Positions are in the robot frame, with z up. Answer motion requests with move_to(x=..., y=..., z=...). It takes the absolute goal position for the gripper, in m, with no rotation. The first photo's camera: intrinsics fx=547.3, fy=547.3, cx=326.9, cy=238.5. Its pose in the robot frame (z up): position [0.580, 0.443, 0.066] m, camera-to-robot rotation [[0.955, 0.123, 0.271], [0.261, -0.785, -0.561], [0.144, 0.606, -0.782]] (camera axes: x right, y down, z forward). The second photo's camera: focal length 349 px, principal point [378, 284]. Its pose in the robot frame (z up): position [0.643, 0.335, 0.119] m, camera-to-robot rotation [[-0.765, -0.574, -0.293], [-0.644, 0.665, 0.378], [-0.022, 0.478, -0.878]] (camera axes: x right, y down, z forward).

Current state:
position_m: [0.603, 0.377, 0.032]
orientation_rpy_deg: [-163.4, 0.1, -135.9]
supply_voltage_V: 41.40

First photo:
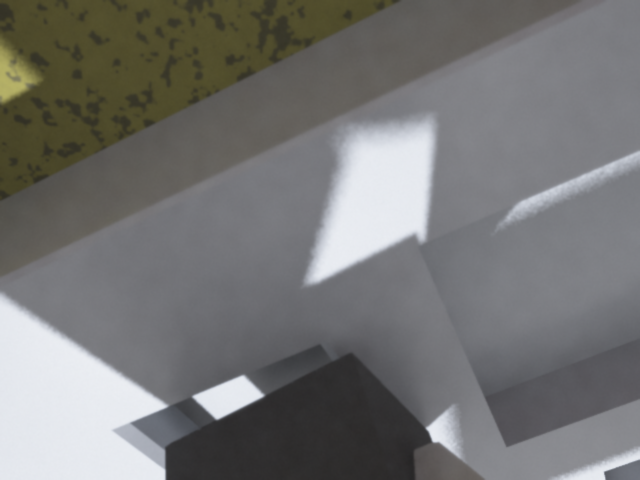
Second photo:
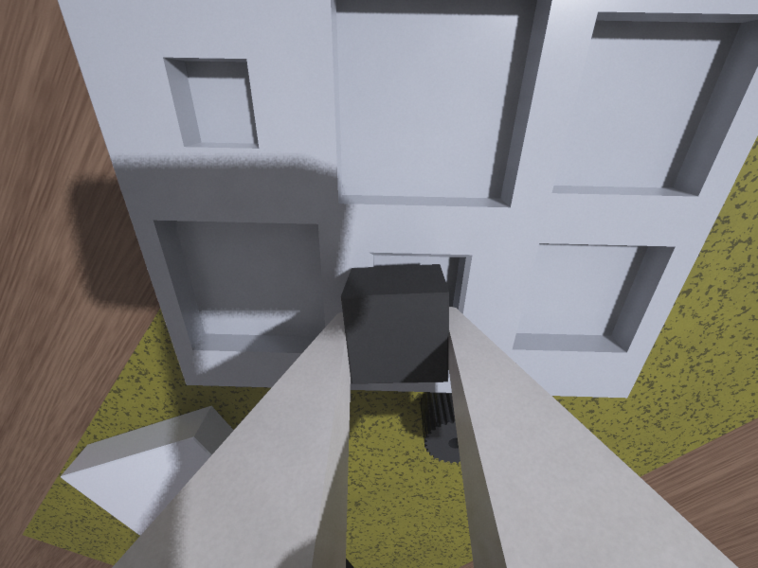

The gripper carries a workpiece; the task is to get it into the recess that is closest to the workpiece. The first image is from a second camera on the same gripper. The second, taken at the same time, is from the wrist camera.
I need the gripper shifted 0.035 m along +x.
move_to(x=0.638, y=0.377, z=0.032)
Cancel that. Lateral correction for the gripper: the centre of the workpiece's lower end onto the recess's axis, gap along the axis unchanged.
move_to(x=0.599, y=0.372, z=0.032)
